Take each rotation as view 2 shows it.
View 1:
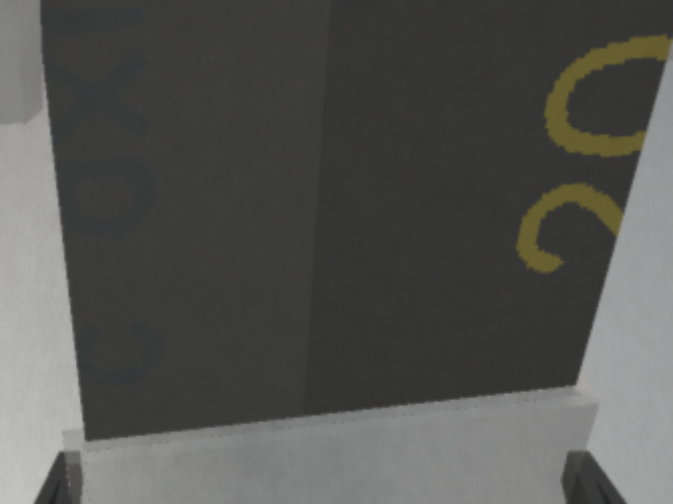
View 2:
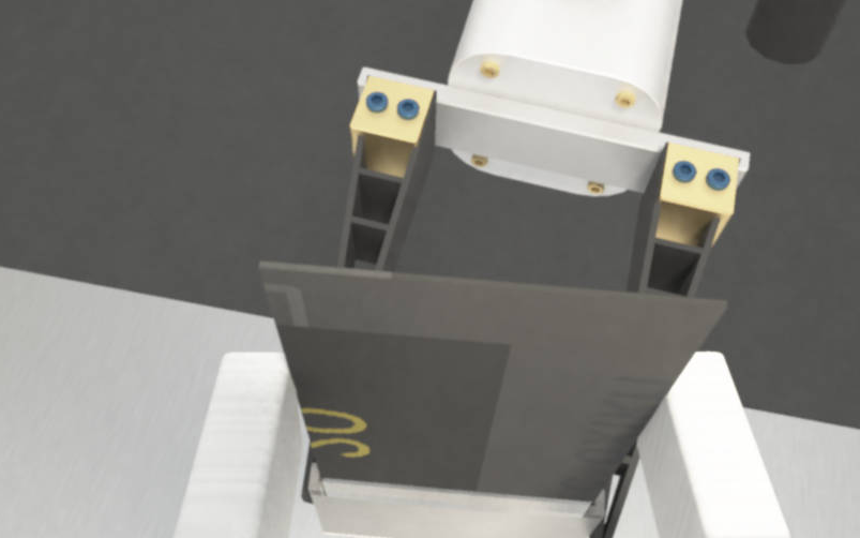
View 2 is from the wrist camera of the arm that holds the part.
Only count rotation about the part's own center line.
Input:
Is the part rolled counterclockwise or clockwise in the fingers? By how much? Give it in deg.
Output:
clockwise, 5°
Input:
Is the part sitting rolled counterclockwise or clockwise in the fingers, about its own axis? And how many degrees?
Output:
clockwise, 5°
